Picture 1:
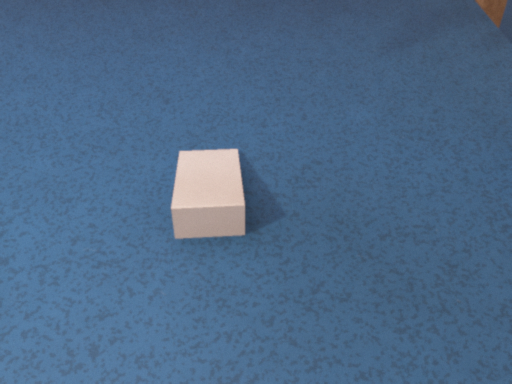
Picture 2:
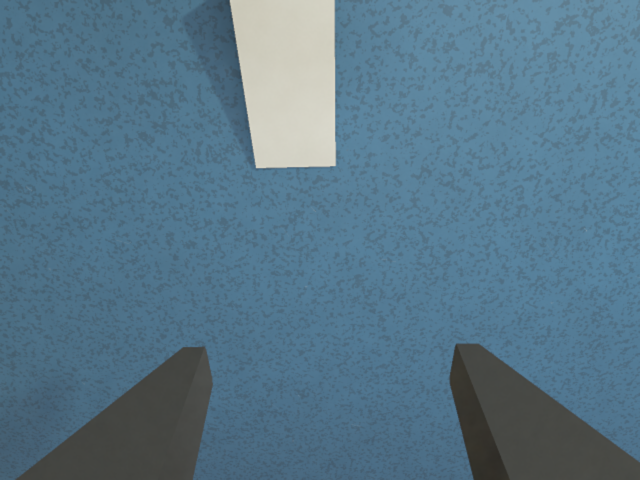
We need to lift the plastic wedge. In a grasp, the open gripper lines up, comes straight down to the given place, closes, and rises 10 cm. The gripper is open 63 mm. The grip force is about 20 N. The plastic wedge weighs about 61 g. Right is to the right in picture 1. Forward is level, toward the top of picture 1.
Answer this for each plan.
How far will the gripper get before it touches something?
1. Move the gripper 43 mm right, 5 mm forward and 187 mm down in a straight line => About 171 mm
